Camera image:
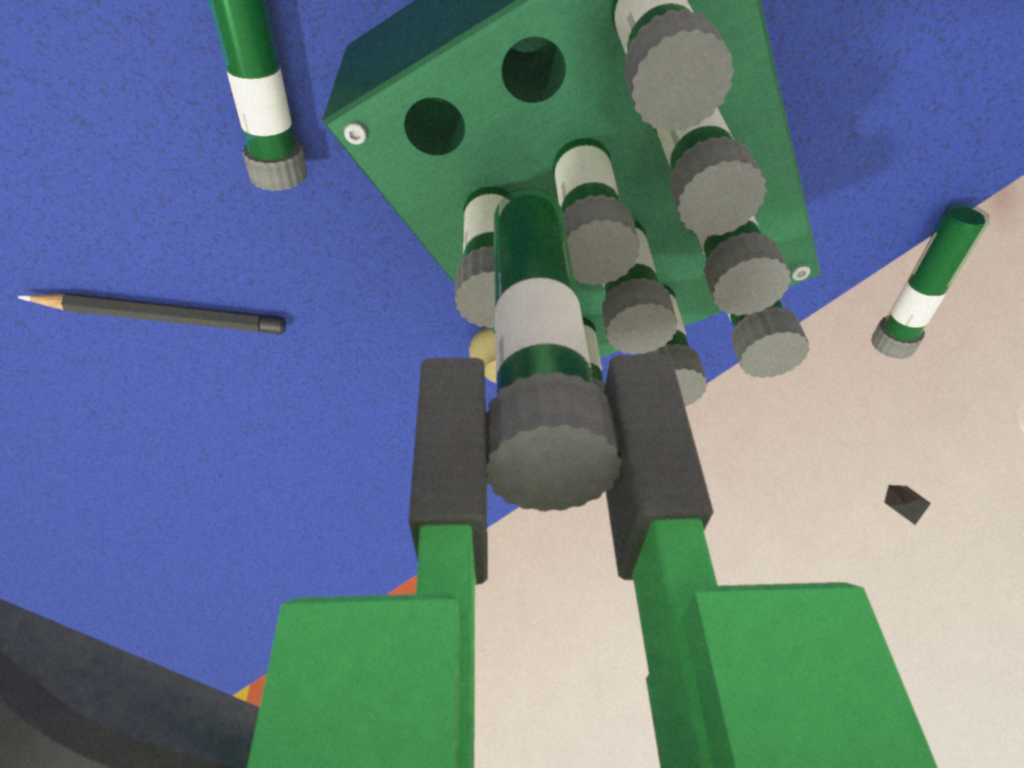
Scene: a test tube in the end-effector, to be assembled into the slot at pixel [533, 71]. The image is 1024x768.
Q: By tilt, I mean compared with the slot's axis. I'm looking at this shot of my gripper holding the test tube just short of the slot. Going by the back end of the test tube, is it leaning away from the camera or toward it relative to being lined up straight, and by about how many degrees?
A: Toward the camera, 6°
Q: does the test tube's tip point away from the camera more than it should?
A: yes
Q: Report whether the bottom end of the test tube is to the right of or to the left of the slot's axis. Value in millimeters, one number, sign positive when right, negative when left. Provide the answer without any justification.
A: -4.3
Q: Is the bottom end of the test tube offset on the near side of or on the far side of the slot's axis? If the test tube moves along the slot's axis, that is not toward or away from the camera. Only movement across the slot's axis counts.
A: Far side
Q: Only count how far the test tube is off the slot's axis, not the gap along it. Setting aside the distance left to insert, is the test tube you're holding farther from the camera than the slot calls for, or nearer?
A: Farther
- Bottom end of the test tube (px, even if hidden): (528, 217)
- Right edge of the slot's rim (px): (565, 66)
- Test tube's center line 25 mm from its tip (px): (535, 293)
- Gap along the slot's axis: 36.3 mm
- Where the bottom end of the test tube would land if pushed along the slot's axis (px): (520, 125)
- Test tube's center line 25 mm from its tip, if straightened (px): (535, 304)
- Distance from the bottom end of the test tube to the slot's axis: 12.5 mm
